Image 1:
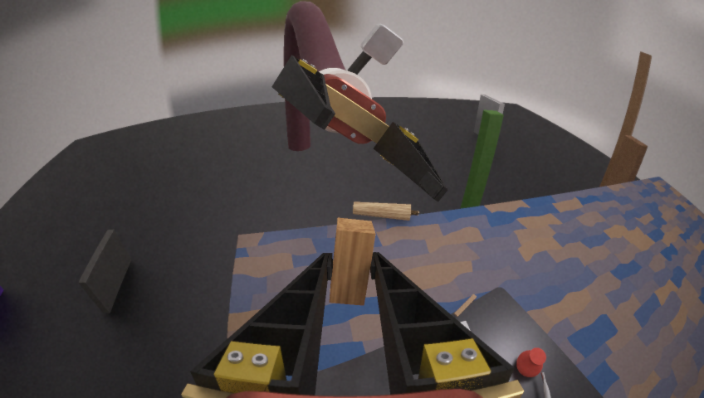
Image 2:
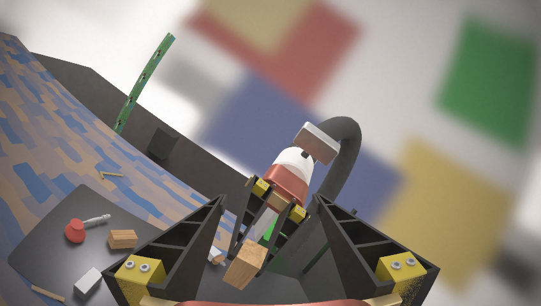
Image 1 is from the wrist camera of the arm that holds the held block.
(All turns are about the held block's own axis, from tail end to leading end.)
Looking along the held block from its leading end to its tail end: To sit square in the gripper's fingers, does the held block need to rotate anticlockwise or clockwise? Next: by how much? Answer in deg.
7° clockwise
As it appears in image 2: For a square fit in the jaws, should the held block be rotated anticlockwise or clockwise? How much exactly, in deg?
7° clockwise
